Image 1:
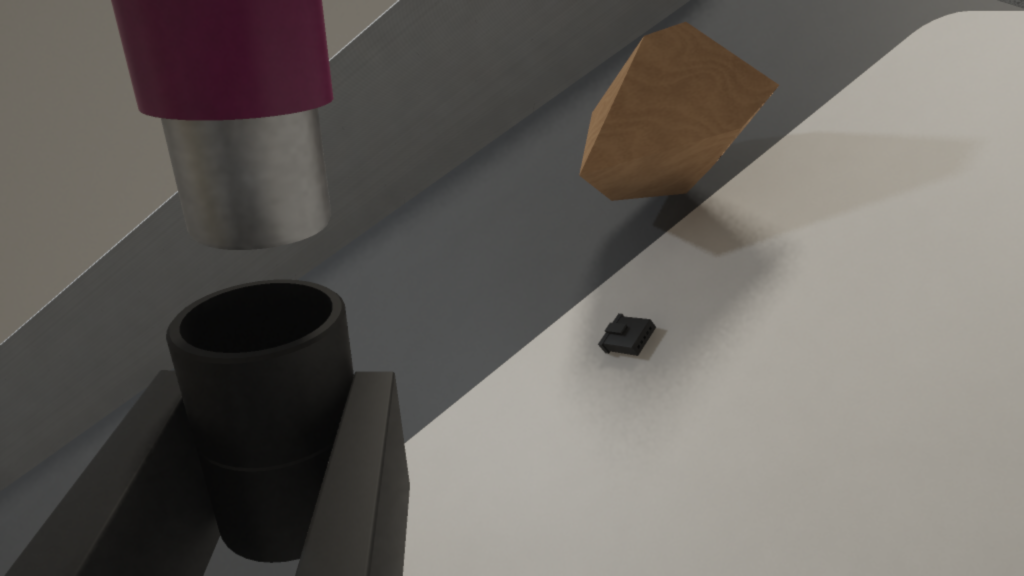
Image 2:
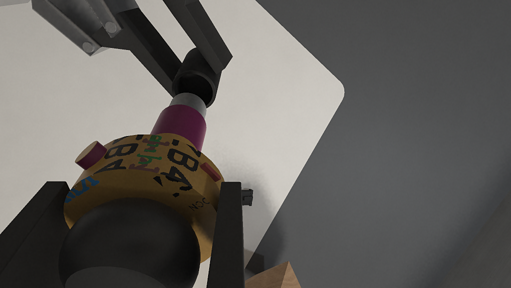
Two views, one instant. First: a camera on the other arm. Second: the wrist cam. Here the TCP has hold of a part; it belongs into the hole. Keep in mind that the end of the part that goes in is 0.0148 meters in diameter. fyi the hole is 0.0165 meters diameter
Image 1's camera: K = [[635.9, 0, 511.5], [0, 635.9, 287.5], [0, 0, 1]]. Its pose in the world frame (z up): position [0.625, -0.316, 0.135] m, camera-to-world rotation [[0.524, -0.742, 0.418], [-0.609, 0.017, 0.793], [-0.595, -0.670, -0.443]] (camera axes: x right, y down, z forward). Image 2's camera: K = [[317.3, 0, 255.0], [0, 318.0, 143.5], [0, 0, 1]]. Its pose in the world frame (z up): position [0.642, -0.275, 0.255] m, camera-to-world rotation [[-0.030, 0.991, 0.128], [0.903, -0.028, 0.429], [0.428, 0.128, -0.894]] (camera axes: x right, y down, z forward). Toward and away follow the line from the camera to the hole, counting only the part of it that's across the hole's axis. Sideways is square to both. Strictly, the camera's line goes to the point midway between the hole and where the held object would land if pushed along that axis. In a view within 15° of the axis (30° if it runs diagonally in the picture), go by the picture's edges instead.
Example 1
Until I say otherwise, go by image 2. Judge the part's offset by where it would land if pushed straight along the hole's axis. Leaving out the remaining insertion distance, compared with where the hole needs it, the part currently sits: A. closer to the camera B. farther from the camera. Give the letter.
B

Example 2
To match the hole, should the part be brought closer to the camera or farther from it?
Closer
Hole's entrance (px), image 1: [258, 314]
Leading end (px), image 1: [262, 224]
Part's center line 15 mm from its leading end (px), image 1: [237, 82]
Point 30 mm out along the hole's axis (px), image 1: [203, 34]
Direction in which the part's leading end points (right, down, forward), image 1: [-0.01, 0.89, 0.45]
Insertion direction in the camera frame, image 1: [-0.01, 0.89, 0.45]
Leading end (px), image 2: [188, 108]
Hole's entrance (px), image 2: [193, 91]
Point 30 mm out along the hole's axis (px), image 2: [179, 130]
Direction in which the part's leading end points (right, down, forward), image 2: [0.01, -0.59, 0.81]
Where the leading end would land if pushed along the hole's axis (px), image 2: [193, 96]
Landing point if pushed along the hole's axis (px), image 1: [277, 308]
